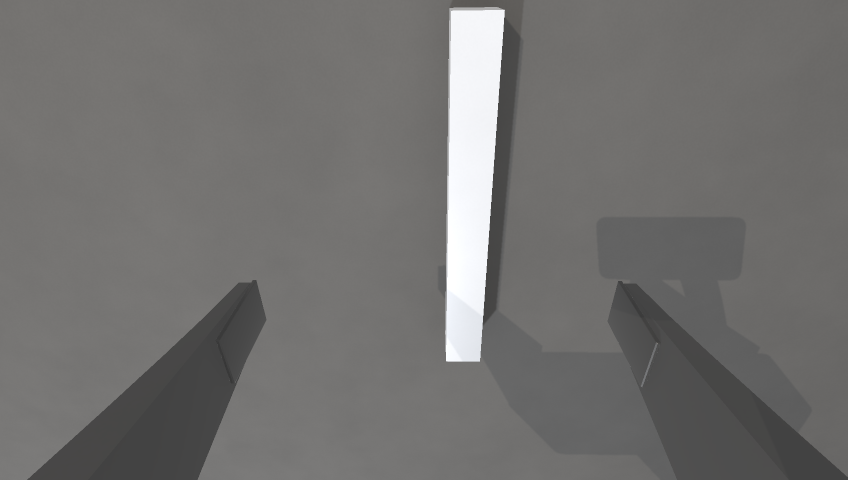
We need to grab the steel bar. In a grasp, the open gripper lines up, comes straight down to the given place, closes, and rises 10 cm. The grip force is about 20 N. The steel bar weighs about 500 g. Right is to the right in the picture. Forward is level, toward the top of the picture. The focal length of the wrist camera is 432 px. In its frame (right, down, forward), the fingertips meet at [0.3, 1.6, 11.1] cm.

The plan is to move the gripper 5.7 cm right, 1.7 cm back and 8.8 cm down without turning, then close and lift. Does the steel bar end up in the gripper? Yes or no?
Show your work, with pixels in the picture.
Open fingertips: [461, 209] and [663, 209]
Their height above the table: 1.1 cm
Way in: a finger hits the steel bar at [461, 232].
Answer: No

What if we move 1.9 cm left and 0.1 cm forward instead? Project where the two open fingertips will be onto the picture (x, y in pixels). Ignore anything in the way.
[189, 294] and [539, 296]

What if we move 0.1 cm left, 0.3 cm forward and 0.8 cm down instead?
[265, 274] and [600, 274]

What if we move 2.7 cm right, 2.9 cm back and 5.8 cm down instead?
[391, 268] and [614, 268]

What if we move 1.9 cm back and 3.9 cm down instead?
[309, 273] and [561, 273]
